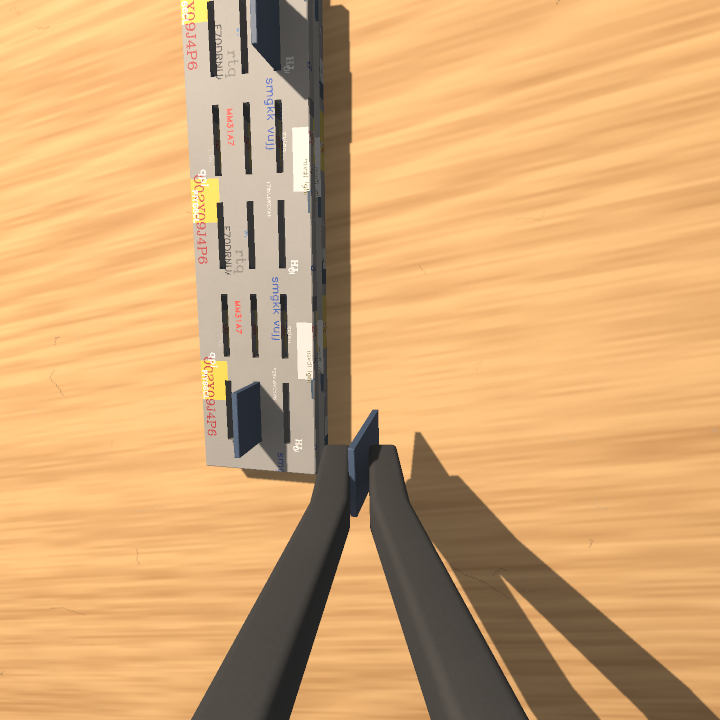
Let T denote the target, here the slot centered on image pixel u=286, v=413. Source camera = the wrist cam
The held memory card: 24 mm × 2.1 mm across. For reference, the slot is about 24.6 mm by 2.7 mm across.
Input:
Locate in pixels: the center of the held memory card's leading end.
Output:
(376, 439)

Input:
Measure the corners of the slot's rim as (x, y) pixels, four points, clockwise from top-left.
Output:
(282, 382), (289, 383), (290, 444), (284, 443)

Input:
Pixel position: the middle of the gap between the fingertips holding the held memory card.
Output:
(359, 460)

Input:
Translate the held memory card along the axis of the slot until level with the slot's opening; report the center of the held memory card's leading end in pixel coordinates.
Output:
(377, 436)

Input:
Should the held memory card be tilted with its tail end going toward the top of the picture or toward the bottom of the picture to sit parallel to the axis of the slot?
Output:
Up

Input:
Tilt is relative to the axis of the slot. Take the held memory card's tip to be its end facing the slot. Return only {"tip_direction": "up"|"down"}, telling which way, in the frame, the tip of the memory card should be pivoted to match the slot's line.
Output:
{"tip_direction": "down"}

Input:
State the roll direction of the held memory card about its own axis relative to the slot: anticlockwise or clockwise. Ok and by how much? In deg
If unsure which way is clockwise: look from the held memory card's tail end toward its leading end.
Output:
0°

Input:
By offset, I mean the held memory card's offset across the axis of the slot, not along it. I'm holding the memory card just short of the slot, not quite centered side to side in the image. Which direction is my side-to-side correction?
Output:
Leftward.

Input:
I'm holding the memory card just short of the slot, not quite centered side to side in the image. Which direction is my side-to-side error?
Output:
Rightward.

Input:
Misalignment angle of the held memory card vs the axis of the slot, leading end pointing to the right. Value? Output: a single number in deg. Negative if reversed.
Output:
4

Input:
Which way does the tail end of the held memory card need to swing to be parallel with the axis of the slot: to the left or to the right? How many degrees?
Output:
4° right

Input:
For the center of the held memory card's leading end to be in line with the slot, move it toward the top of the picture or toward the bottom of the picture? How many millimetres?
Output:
7.0 mm up

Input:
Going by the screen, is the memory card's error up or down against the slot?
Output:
The error is down on the screen.

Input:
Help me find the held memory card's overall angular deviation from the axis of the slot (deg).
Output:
8
